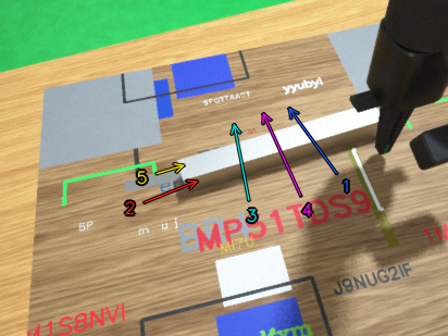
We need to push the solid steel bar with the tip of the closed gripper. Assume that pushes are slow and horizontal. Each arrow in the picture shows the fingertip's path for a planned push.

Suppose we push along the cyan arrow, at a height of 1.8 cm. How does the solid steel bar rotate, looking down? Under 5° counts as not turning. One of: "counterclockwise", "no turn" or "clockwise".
clockwise
